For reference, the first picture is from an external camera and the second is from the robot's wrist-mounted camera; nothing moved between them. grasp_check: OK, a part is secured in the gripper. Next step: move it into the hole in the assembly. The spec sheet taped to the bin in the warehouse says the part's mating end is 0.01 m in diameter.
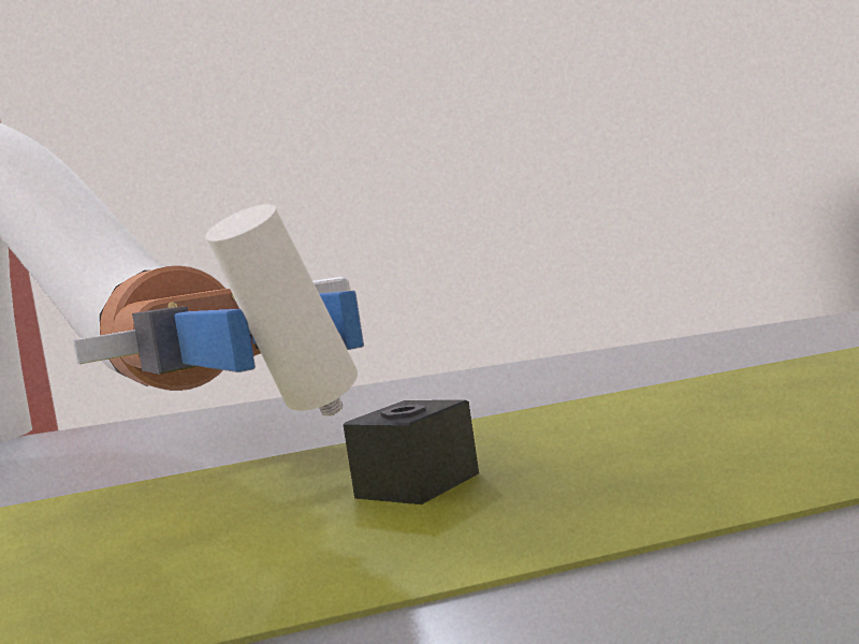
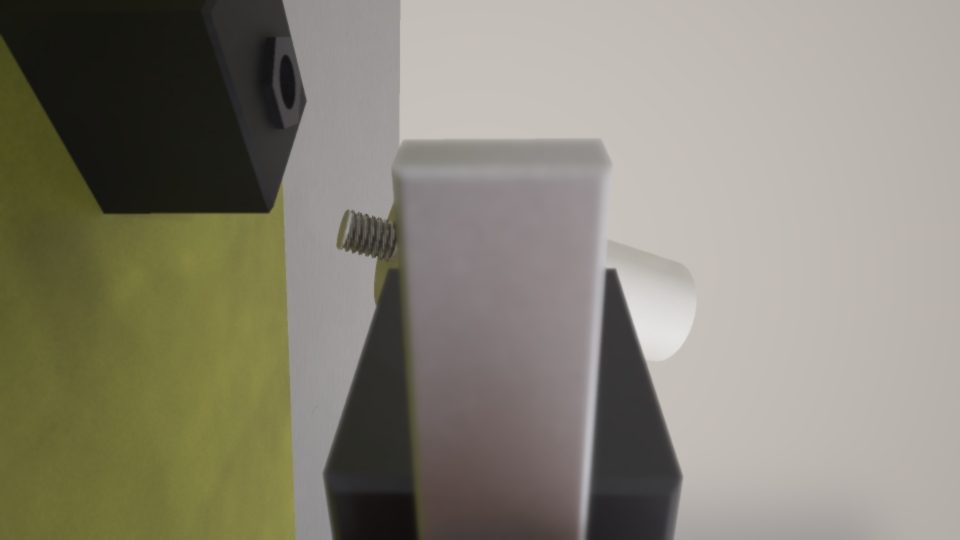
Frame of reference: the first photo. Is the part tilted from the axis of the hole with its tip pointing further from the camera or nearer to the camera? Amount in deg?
22° further
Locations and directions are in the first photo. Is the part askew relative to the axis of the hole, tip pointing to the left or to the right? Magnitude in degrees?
14° right
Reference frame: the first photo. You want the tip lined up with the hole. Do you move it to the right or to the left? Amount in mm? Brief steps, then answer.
Tip at [332, 409], hole at [402, 409]
Gap along the axis ≈ 7.7 mm
Pushed straight in, it lands at [335, 427]
Its miss has a component of 69.3 px to the left
Scale that way ≈ 2.32 px/mm
Offset = 69.3 / 2.32 = 29.9 mm
=> 29.9 mm right
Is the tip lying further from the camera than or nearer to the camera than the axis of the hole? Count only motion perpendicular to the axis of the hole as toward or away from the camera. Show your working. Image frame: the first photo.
The first photo: tip at [332, 409], hole at [402, 409]
The second photo: tip at [342, 229], hole at [287, 82]
Let g be the gap along the axis, d the offset away from the first photo's camera, and s the offset to the right in the first photo
s ≈ -29.9 mm
In the first photo it looks 4.5 mm out along the axis: 0.98 g + 0.18 d + 0.01 s = 4.5
In the second photo it looks 9.7 mm out along the axis: 0.96 g - 0.27 d + 0.07 s = 9.7
Solving: g = 7.8 mm, d = -15.9 mm
=> nearer
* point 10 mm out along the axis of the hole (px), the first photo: [399, 387]
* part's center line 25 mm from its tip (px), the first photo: [309, 362]
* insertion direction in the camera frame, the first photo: [0.14, 0.99, 0.08]
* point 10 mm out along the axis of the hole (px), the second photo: [335, 81]
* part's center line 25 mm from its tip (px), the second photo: [442, 254]
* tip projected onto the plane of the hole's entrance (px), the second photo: [309, 229]
